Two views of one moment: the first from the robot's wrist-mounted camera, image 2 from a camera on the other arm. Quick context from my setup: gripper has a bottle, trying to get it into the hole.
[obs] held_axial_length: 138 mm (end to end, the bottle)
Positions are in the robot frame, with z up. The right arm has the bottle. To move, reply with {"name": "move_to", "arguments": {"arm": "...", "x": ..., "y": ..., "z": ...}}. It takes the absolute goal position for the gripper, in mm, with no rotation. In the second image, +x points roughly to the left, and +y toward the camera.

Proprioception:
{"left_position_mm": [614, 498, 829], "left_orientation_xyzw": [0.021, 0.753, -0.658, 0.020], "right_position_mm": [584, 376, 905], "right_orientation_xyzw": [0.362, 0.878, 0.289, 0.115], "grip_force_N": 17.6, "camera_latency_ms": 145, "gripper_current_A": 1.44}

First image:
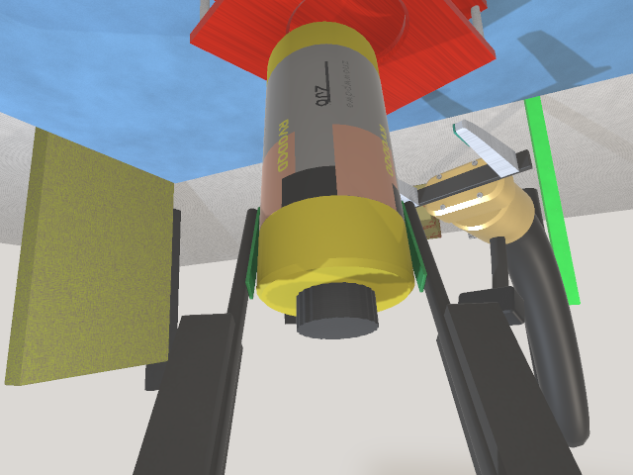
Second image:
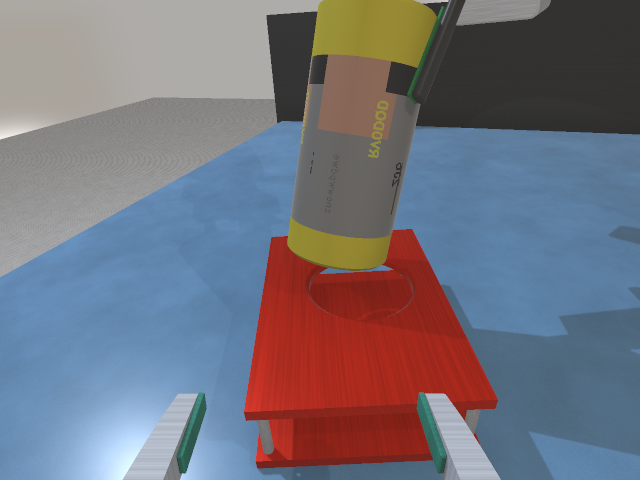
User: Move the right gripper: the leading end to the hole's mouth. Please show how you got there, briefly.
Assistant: Now at [584, 376, 905]
Move by [-13, 6, -18]
x: 584 - 13 = 571
y: 376 + 6 = 382
z: 905 - 18 = 887
Answer: {"name": "move_to", "arguments": {"arm": "right", "x": 571, "y": 382, "z": 887}}

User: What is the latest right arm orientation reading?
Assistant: [0.362, 0.878, 0.289, 0.115]

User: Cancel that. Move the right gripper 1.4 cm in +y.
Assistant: {"name": "move_to", "arguments": {"arm": "right", "x": 584, "y": 390, "z": 905}}
